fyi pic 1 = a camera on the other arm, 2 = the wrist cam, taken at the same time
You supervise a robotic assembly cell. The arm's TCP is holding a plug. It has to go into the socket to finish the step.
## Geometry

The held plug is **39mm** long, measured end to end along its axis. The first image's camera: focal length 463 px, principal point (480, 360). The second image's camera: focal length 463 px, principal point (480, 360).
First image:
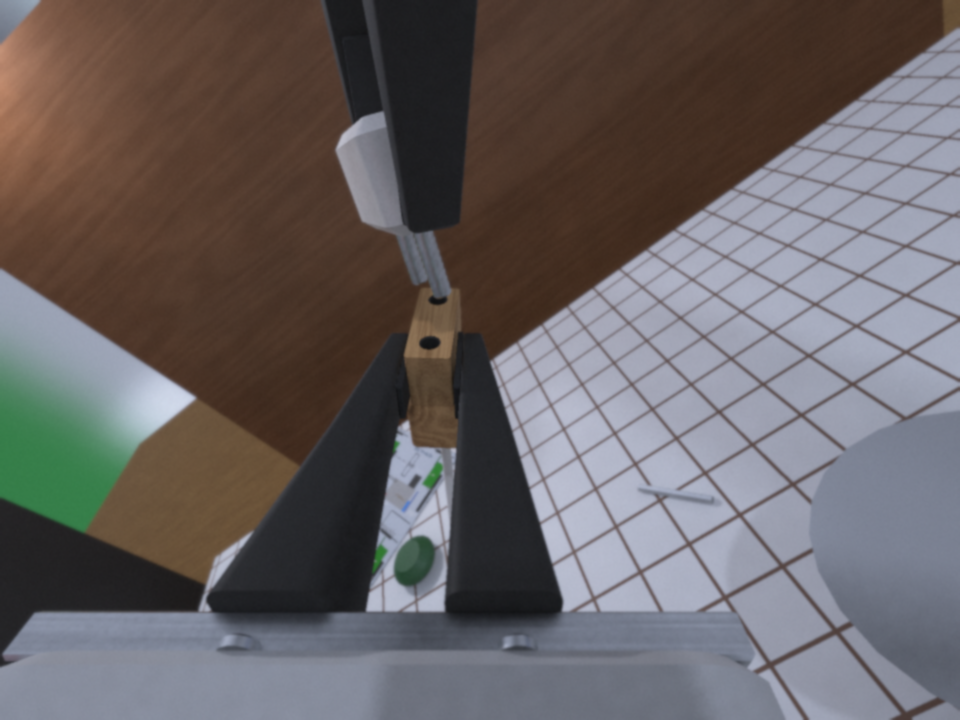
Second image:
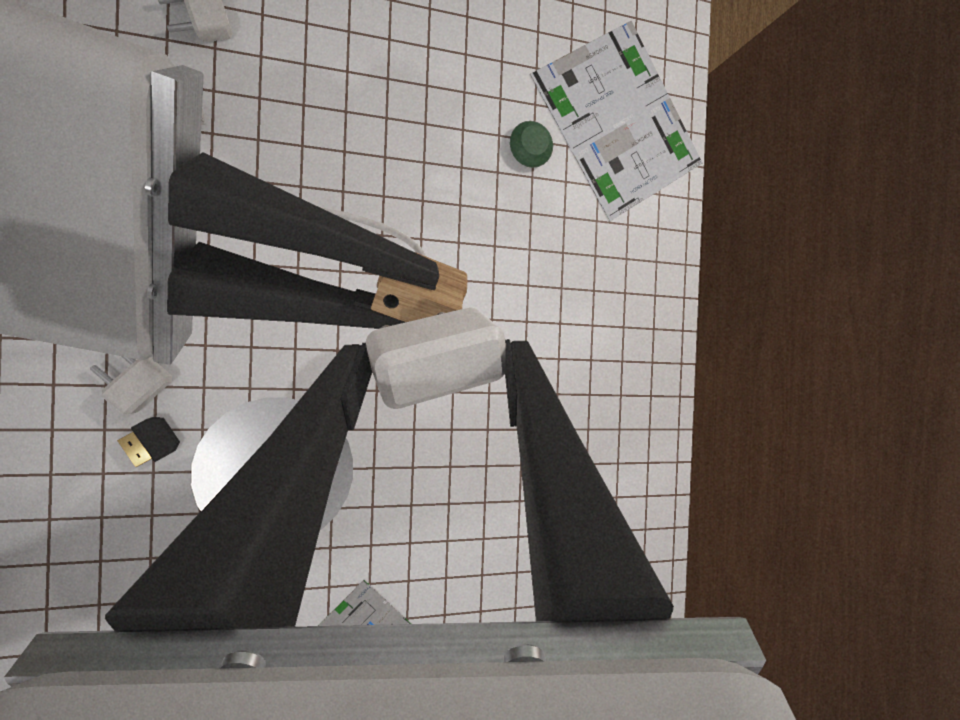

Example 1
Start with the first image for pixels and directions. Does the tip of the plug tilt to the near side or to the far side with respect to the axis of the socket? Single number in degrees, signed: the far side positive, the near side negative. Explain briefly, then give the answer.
If it were straight, the plug would be seen about 57° from end-on
It's seen about 75° from end-on
Its rear end leans 75 - 57 = 18° to the far side, so its tip points to the near side
=> -18

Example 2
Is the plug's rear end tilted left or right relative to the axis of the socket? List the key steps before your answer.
Tip at (431, 288)
30 mm back along its center line: (390, 164)
If it were straight, that would be at (420, 167)
The difference has a component of 30.5 px left
At about 4.63 px/mm, that's 30.5 / 4.63 = 6.6 mm
Its rear end leans asin(6.6 / 30) = 13° that way, so its tip points right
=> Left

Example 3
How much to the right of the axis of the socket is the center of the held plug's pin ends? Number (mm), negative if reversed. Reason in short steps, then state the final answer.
Tip at (431, 288), socket at (434, 319)
Gap along the axis ≈ 9.9 mm
Pushed straight in, it lands at (433, 319)
Its miss has a component of 0.2 px left
Scale that way ≈ 3.75 px/mm
Offset = 0.2 / 3.75 = 0.1 mm
=> -0.1

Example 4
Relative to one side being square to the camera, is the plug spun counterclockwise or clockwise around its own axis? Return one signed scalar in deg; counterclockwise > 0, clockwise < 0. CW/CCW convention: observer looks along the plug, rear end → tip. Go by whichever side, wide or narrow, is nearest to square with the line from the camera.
+13

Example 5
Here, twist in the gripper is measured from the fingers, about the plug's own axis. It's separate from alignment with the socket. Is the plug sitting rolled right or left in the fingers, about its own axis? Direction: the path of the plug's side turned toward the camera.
Right

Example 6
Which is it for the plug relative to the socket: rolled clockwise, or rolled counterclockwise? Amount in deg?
28 degrees counterclockwise

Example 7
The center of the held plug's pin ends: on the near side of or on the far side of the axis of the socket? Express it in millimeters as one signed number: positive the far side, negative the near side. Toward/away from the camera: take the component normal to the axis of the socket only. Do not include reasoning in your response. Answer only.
0.0
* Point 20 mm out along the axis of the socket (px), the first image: (428, 252)
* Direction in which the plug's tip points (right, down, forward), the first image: [0.26, 0.87, 0.42]
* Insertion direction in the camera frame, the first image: [0.01, 0.74, 0.67]
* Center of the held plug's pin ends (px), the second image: (414, 324)
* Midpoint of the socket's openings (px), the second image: (416, 310)
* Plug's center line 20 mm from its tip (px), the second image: (429, 345)
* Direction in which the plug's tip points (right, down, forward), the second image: [-0.35, -0.38, 0.85]
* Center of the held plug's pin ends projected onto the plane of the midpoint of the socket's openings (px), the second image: (417, 310)
